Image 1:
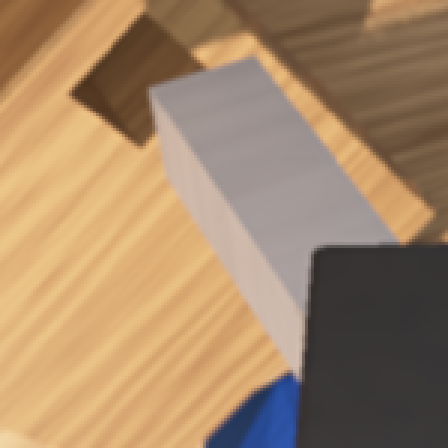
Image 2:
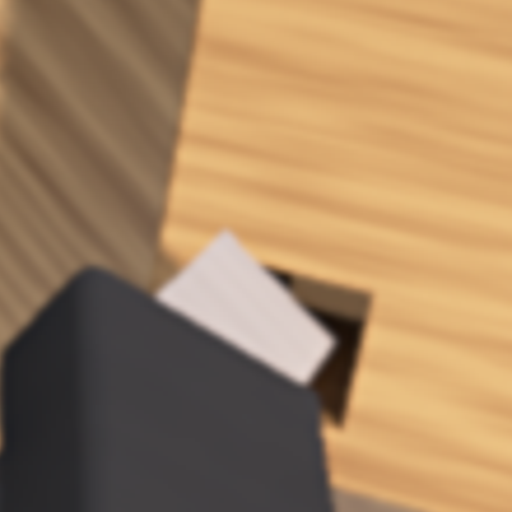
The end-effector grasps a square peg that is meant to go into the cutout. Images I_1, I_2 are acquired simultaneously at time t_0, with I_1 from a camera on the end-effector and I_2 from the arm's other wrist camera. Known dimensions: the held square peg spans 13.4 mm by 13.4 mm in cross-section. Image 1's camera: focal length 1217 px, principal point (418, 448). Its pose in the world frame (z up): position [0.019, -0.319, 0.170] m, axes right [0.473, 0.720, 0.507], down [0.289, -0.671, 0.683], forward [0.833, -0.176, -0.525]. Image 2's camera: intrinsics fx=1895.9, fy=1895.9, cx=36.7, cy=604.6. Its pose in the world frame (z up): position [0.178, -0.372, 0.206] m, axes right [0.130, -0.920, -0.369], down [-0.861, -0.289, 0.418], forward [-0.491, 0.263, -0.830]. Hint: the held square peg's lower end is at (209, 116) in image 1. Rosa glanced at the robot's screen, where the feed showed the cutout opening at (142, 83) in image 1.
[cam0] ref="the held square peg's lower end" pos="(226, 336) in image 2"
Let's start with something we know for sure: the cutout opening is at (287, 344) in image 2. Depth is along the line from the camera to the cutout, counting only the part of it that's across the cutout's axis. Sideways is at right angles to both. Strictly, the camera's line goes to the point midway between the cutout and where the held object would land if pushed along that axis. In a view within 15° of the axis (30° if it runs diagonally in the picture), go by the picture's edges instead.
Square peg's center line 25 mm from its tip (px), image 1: (301, 246)
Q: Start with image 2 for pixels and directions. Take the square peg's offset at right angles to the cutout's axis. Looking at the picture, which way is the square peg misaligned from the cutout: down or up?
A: Up
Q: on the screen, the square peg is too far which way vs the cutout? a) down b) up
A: b
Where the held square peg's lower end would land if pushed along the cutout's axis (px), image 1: (177, 75)
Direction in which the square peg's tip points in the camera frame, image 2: [0.33, -0.41, 0.85]
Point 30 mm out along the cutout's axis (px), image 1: (247, 225)
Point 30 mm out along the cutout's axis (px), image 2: (189, 459)
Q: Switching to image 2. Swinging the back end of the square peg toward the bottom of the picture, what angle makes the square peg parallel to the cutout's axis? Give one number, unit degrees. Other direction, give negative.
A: 1.1
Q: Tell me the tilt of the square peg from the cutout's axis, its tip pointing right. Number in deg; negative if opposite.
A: -2.2
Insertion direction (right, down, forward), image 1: [-0.51, -0.68, 0.53]
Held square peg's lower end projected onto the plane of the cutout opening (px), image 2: (256, 305)
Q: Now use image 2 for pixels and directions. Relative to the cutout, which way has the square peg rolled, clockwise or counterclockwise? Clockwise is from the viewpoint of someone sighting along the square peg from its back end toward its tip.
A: Clockwise
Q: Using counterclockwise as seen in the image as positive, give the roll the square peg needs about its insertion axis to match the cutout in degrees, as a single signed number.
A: 33.6
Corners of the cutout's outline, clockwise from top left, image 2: (230, 255), (374, 292), (343, 430), (204, 392)
